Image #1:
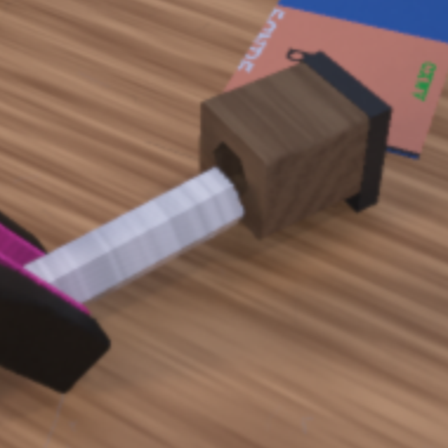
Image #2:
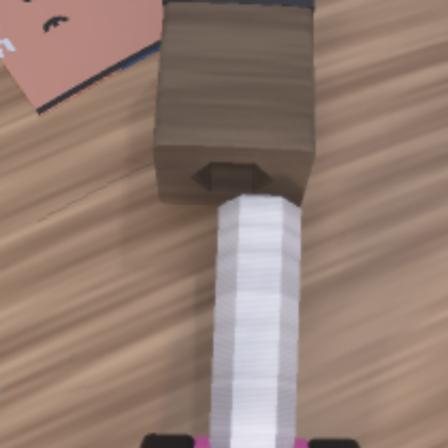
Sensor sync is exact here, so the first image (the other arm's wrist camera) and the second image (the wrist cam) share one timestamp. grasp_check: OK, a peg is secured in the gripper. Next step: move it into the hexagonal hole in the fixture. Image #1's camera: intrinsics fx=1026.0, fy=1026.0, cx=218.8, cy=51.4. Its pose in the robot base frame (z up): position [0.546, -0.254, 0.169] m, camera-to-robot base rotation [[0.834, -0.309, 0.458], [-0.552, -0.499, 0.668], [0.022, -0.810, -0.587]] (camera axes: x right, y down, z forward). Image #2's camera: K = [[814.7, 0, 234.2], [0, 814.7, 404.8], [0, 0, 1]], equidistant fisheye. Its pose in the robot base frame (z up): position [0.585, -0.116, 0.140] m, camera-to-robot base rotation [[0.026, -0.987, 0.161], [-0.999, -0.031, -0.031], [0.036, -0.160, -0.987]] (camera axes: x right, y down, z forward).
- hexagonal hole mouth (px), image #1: (230, 170)
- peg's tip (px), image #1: (227, 194)
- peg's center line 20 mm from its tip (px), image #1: (147, 237)
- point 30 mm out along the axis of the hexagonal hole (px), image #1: (109, 223)
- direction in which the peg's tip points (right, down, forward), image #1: [0.84, -0.39, 0.39]
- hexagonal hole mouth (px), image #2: (232, 178)
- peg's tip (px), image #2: (260, 205)
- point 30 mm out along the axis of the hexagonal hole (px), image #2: (226, 355)
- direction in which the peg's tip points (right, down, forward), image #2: [0.04, -1.00, 0.05]
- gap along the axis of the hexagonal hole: 3.9 mm
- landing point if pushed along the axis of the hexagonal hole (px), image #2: (260, 183)
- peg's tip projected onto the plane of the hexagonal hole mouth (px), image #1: (242, 188)

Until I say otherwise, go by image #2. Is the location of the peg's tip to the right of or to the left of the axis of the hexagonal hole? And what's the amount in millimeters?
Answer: 4.8 mm right

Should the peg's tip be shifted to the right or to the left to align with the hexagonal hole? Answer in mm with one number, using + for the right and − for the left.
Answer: -4.8

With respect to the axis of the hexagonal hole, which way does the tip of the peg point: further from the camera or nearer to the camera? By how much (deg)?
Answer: 6 degrees nearer

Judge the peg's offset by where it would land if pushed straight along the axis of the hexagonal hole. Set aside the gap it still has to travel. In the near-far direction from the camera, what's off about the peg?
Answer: It's too far from the camera.
